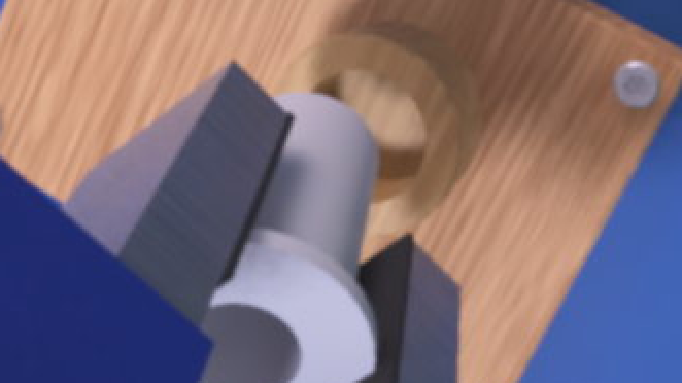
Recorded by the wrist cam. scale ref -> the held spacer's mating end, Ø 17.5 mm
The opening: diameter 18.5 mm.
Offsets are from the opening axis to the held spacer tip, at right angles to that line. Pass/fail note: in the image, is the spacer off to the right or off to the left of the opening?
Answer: Off to the left

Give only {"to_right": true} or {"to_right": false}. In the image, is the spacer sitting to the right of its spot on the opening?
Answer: {"to_right": false}

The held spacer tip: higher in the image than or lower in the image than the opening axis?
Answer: higher

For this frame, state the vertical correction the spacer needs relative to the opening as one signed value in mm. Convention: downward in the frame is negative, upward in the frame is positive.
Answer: -1.2 mm

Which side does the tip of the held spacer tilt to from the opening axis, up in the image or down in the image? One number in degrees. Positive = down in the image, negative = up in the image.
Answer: -15.7
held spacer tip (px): (306, 156)
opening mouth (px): (360, 137)
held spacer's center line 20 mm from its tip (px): (268, 268)
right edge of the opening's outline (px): (425, 141)
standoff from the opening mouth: 13.3 mm
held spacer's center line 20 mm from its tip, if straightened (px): (219, 216)
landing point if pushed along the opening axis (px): (348, 127)
